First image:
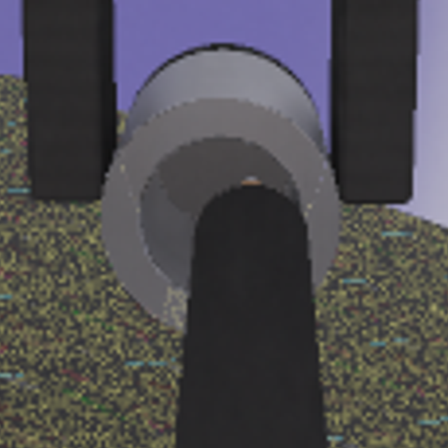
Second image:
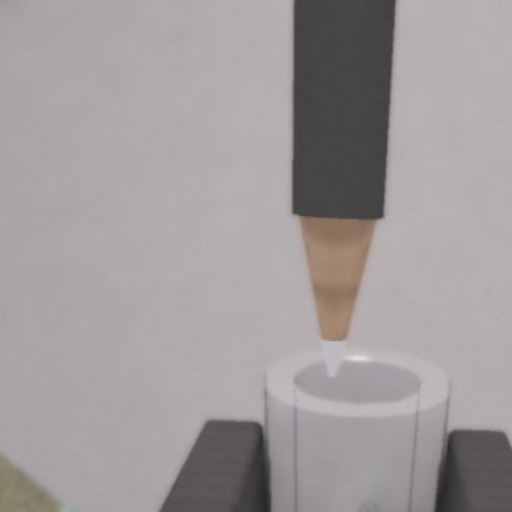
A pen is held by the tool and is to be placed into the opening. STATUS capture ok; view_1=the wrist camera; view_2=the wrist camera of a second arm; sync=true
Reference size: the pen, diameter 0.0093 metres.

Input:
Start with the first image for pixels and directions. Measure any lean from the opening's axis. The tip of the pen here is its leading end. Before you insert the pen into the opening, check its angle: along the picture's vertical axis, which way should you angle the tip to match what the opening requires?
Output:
Down

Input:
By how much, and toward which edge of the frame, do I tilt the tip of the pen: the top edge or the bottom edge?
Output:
5° toward the bottom edge

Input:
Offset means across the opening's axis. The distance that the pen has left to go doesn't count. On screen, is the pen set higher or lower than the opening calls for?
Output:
higher

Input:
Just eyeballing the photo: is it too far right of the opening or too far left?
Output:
It's too far right.

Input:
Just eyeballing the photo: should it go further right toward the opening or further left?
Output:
It should go further left.

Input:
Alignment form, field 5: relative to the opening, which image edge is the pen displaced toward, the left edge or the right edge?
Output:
Right edge
